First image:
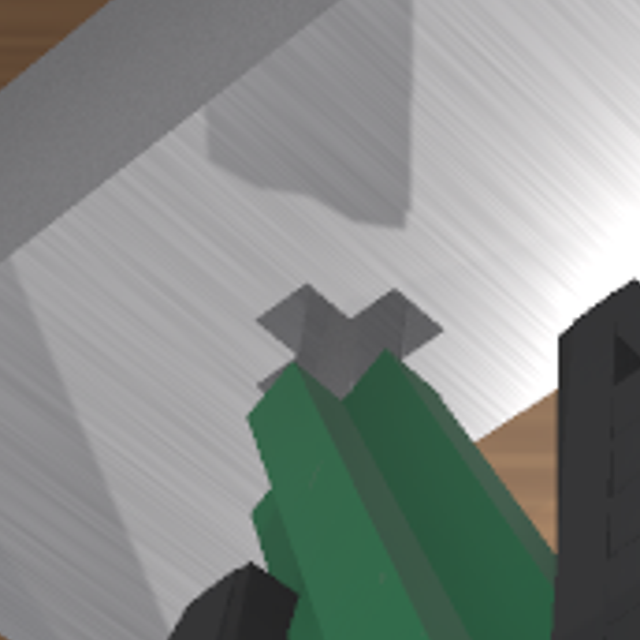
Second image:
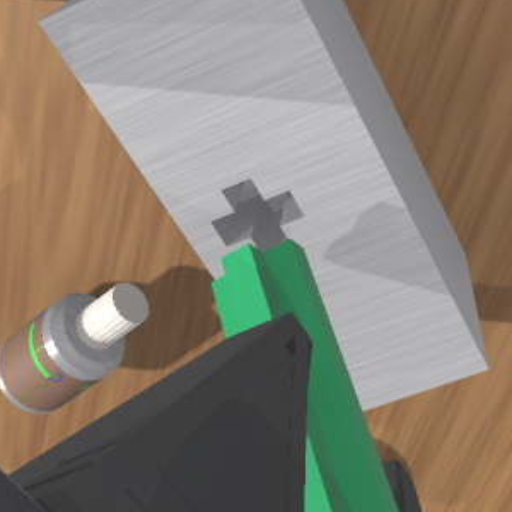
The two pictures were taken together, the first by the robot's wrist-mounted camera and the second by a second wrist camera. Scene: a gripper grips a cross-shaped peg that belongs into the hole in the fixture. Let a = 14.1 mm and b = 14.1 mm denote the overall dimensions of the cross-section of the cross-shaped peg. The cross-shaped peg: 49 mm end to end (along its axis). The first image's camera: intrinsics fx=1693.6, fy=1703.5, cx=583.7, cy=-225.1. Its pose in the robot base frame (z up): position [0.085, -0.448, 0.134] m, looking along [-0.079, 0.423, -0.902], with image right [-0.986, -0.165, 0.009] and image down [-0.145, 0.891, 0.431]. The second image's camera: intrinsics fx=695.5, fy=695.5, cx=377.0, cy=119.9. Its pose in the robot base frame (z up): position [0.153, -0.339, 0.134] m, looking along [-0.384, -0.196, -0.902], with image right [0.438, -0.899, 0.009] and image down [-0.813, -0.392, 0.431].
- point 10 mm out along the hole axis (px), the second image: (247, 255)

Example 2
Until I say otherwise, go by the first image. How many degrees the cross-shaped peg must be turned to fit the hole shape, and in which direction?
2.7° clockwise

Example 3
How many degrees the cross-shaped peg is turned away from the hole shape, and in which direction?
2.7° counterclockwise
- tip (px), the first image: (343, 449)
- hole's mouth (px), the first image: (349, 358)
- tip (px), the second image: (257, 265)

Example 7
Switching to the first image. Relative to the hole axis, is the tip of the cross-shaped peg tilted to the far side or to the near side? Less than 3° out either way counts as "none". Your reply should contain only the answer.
far side

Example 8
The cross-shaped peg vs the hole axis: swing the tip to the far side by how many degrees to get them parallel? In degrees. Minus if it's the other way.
-30.8

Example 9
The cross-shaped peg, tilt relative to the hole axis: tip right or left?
left

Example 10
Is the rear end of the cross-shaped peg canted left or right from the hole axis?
right
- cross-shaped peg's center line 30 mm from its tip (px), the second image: (319, 461)
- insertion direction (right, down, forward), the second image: [-0.01, -0.43, 0.90]
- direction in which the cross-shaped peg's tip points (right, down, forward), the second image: [-0.36, -0.73, 0.58]

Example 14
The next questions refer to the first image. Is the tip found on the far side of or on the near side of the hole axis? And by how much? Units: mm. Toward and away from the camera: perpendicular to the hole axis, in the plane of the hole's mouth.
near side, 2.0 mm

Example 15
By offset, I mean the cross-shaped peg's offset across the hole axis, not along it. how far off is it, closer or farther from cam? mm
closer, 2.0 mm
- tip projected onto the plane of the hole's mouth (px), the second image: (267, 226)
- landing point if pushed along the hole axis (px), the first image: (360, 339)
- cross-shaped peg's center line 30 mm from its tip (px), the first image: (434, 632)
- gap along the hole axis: 10.6 mm
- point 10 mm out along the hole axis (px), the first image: (333, 462)
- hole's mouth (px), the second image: (257, 219)
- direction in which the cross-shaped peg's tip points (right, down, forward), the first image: [-0.30, 0.05, 0.95]
